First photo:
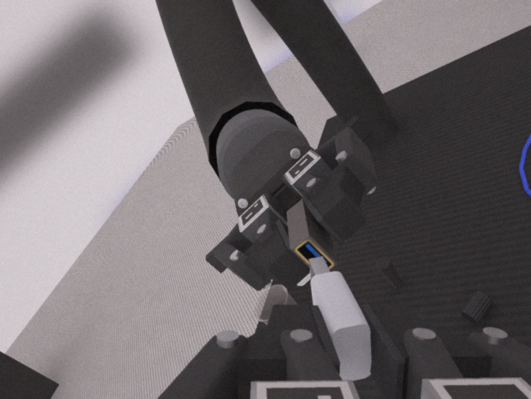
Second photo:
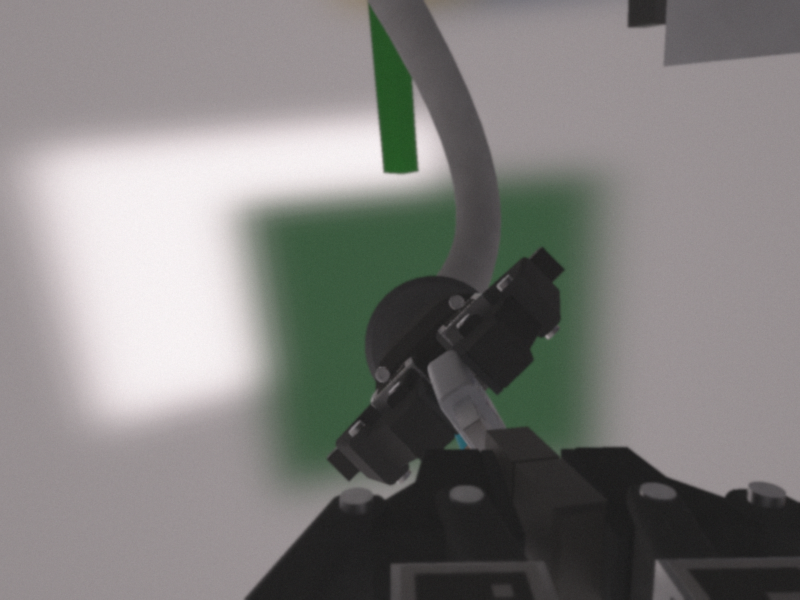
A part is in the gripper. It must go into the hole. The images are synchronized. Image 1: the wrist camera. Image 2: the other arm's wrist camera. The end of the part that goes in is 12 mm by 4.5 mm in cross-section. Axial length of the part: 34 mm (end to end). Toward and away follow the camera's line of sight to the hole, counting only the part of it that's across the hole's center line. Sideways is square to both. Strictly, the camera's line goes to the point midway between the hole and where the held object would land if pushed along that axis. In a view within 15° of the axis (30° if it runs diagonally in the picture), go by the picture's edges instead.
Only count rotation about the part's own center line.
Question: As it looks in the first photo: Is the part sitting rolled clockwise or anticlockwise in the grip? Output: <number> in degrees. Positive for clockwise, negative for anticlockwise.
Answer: -9

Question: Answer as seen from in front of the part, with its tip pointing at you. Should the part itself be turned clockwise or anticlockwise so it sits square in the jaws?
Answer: Anticlockwise
